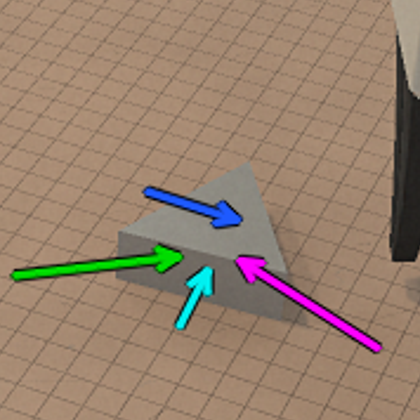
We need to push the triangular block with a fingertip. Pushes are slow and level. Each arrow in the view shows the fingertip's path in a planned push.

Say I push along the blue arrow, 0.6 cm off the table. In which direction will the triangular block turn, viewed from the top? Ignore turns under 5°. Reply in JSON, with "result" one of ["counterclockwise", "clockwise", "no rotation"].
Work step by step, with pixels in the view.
The push goes from (148, 191) to (236, 219).
In the view, it goes mostly right.
The center of mass is at (216, 244). Projected to the push's height, it's at (215, 253).
The push's line passes above the center of mass.
Pushing right, above the center of mass, turns it clockwise.
Answer: {"result": "clockwise"}
